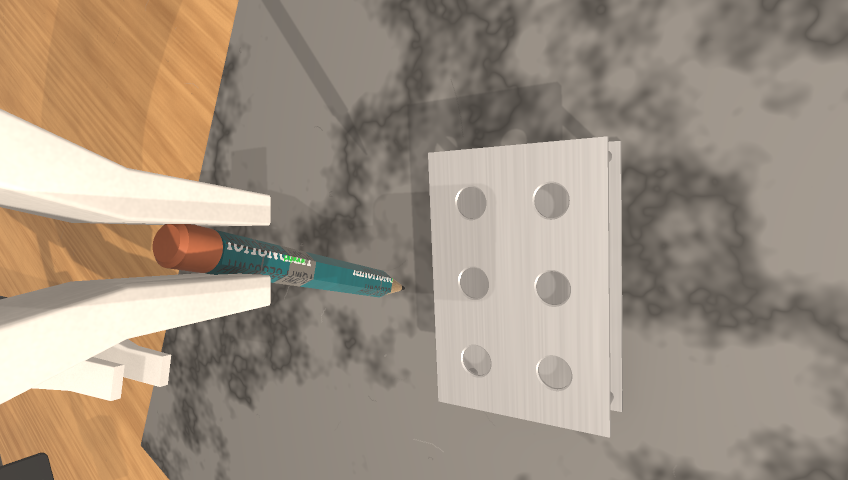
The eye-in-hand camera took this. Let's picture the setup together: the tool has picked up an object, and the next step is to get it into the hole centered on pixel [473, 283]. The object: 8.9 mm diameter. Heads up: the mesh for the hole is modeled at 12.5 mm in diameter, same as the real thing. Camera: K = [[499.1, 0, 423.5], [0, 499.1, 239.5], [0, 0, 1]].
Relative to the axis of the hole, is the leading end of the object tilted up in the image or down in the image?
Down
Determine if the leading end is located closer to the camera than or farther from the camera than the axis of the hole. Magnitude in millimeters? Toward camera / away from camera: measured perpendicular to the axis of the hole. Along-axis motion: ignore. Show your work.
Leading end at [404, 288], hole at [473, 283]
Gap along the axis ≈ 28.8 mm
Pushed straight in, it lands at [443, 275]
Its miss has a component of 25.4 px farther from the camera
Scale that way ≈ 2.16 px/mm
Offset = 25.4 / 2.16 = 11.8 mm
Answer: Farther, 11.8 mm
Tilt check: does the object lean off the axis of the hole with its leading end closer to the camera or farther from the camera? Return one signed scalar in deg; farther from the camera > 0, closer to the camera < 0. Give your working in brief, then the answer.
Leading end at [404, 288]
50 mm back along its center line: [324, 273]
If it were straight, that would be at [303, 322]
The difference has a component of 29.7 px closer to the camera
At about 2.64 px/mm, that's 29.7 / 2.64 = 11.2 mm
Its tail end leans asin(11.2 / 50) = 13° that way, so its leading end points farther from the camera
Answer: 13
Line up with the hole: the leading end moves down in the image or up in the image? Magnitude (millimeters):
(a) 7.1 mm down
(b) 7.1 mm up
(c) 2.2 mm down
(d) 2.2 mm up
a
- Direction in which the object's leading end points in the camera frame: [0.39, 0.17, 0.90]
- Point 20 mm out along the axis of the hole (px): [448, 293]
